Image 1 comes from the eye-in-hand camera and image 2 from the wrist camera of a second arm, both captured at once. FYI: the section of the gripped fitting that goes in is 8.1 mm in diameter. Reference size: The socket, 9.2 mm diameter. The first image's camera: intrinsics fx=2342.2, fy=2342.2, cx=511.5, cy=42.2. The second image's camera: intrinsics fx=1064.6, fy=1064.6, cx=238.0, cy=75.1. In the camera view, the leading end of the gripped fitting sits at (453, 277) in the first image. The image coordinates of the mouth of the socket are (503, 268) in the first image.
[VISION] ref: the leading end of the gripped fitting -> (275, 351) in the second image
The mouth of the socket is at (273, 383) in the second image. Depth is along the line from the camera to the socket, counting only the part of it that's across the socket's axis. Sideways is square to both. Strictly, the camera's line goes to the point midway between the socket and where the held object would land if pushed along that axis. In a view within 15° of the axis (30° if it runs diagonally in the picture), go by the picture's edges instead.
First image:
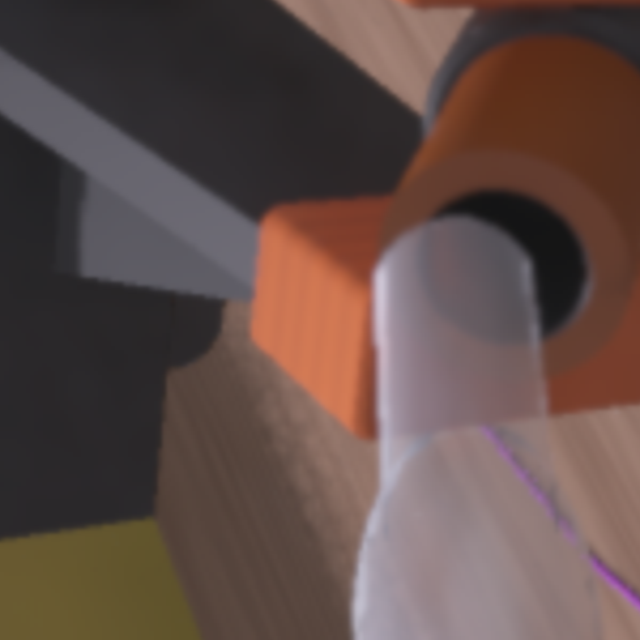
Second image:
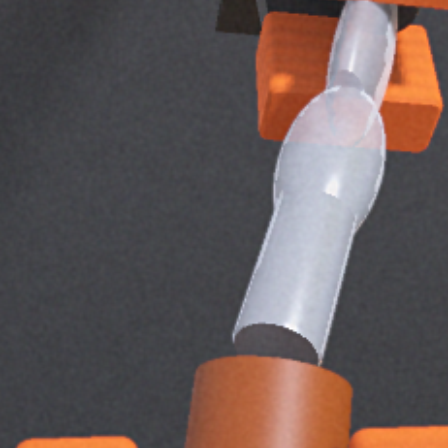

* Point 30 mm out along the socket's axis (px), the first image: (356, 602)
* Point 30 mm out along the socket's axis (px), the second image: (302, 97)
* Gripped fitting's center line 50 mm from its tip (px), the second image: (373, 20)
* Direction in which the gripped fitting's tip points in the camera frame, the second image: [-0.26, 0.62, -0.74]
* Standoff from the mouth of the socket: 2.1 mm
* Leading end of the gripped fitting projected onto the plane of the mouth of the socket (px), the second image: (273, 375)
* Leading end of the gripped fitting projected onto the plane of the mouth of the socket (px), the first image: (462, 259)
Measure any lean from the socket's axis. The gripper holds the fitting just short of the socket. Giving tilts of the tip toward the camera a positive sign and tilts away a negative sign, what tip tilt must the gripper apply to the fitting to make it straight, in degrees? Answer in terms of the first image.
-4°
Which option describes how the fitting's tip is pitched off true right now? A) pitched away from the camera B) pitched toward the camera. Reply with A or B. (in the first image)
B
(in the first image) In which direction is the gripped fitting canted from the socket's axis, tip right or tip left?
Left
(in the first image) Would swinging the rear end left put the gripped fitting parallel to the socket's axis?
Yes
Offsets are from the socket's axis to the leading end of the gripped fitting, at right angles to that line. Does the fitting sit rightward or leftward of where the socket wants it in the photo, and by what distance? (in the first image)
Leftward, 2.2 mm
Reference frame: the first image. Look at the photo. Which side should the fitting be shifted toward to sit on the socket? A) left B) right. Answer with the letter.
B
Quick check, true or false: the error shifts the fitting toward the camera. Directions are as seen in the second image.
True
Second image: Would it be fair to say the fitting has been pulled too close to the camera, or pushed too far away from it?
pulled
